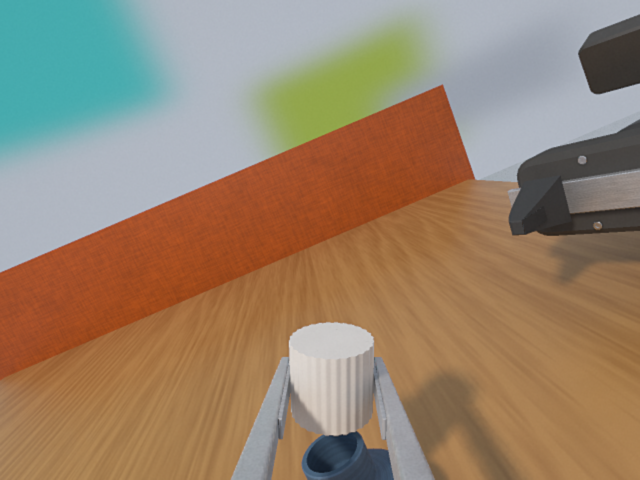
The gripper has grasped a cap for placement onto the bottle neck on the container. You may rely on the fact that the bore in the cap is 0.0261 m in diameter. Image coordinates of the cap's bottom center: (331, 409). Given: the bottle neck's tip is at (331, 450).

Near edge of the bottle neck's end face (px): (340, 470)
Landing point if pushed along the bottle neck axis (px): (343, 434)
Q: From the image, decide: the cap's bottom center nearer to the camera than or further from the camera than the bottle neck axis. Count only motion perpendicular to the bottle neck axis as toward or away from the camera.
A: Further
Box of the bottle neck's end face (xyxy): [302, 428, 361, 476]
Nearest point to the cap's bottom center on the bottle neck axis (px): (319, 424)
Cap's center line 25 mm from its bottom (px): (331, 349)
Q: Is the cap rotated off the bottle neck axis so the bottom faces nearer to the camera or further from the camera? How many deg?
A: Further, 6°
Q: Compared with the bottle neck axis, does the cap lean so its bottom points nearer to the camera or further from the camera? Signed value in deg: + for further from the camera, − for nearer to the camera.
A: +6
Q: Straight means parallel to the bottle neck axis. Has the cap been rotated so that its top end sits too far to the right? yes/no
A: yes
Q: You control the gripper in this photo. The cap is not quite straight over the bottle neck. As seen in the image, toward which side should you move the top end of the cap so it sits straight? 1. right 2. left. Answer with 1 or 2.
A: 2
